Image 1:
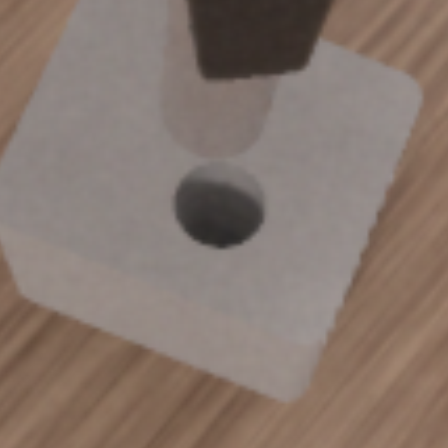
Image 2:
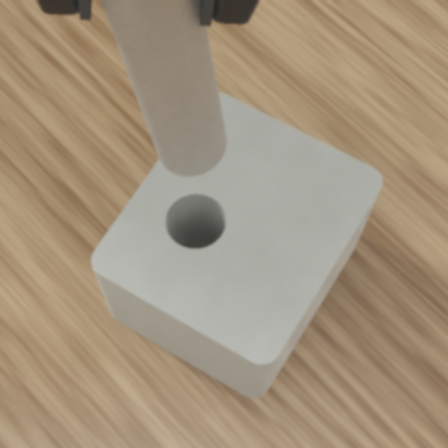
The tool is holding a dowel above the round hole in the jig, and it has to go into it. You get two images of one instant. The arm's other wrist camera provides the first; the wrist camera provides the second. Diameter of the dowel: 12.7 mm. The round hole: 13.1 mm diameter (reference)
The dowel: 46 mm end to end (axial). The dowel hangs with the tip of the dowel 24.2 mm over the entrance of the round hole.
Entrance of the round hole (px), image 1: (220, 204)
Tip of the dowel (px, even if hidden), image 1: (213, 110)
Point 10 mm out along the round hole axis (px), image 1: (222, 169)
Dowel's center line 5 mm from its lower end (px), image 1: (217, 90)
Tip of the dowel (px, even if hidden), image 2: (192, 147)
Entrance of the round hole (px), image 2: (195, 221)
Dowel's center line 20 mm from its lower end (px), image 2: (172, 75)
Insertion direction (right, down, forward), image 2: [0.05, 0.26, 0.97]
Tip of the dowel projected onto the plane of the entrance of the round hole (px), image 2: (195, 214)
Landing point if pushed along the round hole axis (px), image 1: (209, 206)
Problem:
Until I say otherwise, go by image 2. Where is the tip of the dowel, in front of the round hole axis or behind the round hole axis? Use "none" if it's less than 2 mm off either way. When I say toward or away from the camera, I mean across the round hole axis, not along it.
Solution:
none
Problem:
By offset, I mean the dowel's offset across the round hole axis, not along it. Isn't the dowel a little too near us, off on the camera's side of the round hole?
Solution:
No
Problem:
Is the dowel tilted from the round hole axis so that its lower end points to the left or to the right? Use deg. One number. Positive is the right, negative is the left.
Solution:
7
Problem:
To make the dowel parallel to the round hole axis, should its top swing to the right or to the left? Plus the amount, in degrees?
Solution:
Right, 7 deg
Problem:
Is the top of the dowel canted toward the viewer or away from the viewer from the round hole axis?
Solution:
Toward
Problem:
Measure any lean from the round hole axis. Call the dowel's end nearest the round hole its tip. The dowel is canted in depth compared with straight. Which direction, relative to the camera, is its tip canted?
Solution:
Away from the camera
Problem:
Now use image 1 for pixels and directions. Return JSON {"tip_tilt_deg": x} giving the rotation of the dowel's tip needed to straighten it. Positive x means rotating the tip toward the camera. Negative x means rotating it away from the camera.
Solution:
{"tip_tilt_deg": 6}
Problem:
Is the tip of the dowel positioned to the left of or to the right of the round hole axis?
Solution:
Left
